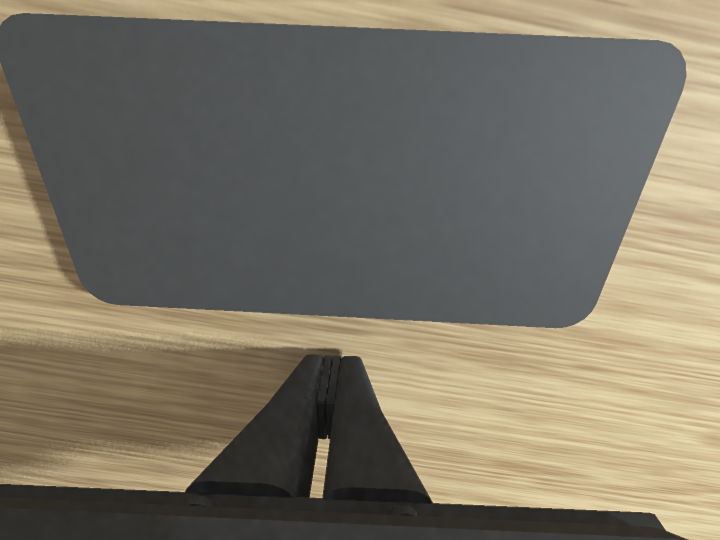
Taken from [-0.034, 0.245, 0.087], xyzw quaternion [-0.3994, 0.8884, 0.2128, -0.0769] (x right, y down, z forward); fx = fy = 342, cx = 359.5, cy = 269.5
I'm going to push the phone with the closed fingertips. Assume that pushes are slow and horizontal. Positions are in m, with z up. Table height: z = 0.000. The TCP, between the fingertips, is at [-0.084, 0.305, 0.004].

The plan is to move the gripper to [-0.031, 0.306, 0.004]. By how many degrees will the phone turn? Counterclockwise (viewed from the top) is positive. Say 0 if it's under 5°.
-16

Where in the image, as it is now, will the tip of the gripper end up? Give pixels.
[197, 260]

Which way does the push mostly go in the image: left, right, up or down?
left

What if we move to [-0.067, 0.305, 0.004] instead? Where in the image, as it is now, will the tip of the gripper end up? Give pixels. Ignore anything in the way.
[294, 339]

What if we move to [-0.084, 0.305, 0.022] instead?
[326, 419]

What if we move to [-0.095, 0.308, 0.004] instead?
[349, 396]

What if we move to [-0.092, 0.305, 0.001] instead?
[352, 380]

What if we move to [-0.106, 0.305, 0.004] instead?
[377, 409]
